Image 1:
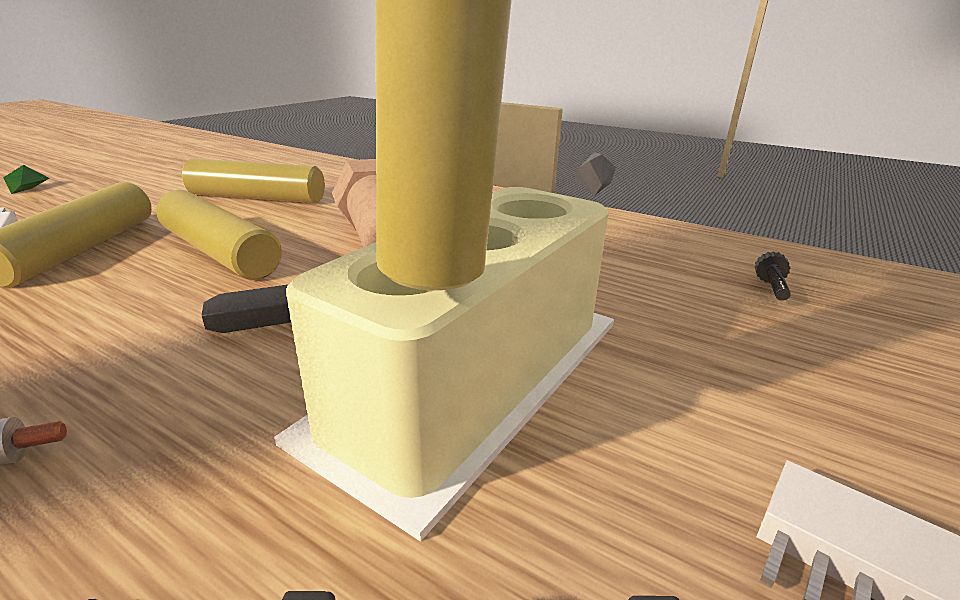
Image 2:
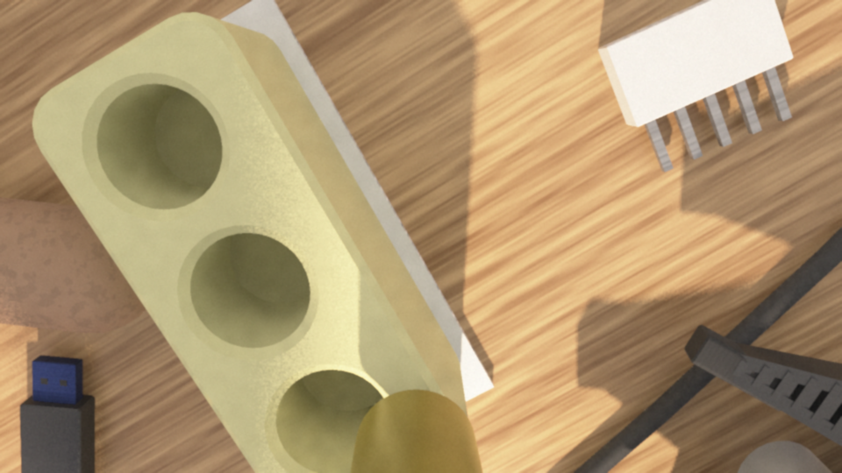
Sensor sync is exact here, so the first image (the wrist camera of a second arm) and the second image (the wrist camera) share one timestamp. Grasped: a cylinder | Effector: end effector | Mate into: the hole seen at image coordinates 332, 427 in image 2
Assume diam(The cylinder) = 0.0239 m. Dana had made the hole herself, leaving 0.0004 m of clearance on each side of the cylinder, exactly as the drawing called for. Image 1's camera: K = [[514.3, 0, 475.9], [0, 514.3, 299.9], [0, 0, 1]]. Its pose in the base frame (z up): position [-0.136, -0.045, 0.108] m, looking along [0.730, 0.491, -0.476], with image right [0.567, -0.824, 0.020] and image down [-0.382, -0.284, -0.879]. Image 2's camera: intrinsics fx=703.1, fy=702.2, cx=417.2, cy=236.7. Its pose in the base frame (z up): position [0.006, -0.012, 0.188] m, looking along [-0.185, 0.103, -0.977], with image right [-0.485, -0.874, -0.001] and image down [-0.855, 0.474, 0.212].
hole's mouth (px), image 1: [404, 269]
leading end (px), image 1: [431, 269]
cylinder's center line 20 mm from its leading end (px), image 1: [435, 181]
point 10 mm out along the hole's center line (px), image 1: [402, 232]
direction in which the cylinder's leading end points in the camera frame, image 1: [-0.08, 0.88, 0.46]
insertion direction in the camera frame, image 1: [-0.02, 0.88, 0.48]
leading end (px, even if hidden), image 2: [415, 443]
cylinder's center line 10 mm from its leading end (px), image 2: [416, 466]
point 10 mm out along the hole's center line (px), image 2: [326, 451]
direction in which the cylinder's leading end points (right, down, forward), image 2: [-0.01, -0.15, 0.99]
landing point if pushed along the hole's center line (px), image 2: [415, 426]
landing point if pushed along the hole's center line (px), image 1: [431, 298]
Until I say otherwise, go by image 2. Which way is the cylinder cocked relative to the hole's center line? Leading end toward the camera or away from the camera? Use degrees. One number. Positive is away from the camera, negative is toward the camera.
4
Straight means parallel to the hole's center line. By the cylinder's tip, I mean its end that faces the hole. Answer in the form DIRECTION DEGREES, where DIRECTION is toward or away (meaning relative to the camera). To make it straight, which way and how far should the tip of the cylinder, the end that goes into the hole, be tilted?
toward 4
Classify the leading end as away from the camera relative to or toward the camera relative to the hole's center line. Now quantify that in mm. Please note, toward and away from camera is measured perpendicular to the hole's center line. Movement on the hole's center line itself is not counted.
2.7 mm toward
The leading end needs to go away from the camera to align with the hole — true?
yes
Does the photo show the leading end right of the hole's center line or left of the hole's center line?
right
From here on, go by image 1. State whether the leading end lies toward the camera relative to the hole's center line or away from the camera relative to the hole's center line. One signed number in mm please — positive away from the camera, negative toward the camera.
-16.5
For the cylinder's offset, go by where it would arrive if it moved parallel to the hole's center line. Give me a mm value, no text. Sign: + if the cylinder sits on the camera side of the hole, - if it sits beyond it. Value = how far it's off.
16.5
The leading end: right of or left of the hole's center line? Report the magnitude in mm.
6.3 mm right
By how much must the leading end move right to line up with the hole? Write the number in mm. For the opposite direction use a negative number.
-6.3
